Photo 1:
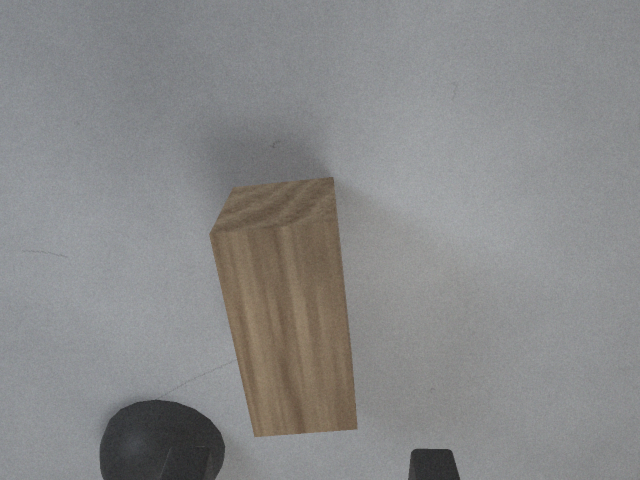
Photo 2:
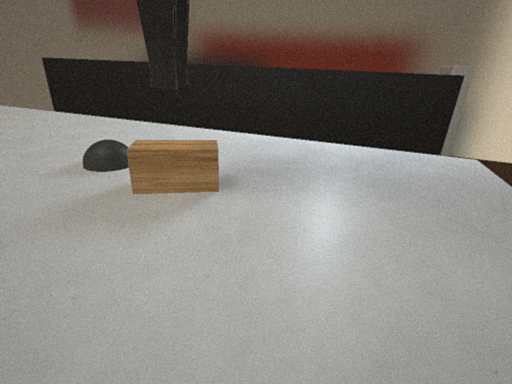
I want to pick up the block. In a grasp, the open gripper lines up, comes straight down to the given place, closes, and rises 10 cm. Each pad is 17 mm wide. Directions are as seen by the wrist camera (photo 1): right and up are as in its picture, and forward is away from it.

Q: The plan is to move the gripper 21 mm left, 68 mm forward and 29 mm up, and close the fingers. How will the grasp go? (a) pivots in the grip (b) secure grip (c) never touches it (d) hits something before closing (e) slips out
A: d

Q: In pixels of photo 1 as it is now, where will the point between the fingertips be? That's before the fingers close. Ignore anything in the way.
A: [258, 310]

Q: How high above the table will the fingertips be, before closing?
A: 26 mm

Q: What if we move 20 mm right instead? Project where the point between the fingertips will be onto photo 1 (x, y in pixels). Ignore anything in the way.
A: [397, 477]
